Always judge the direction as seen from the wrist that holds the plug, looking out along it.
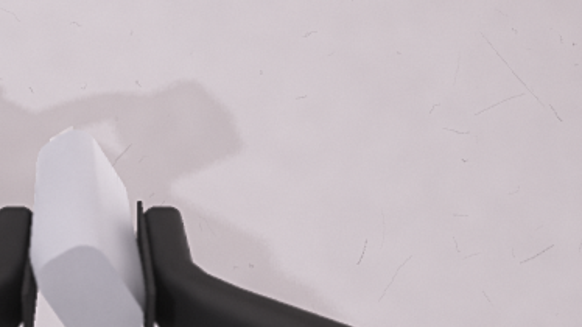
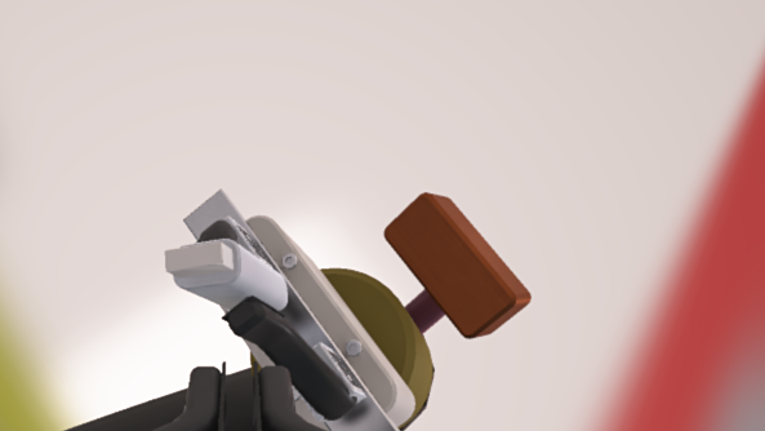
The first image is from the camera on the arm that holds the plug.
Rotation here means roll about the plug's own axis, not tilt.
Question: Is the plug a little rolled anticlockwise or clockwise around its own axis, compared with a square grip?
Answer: Anticlockwise
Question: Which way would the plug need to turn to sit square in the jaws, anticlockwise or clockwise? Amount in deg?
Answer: Clockwise, 32°
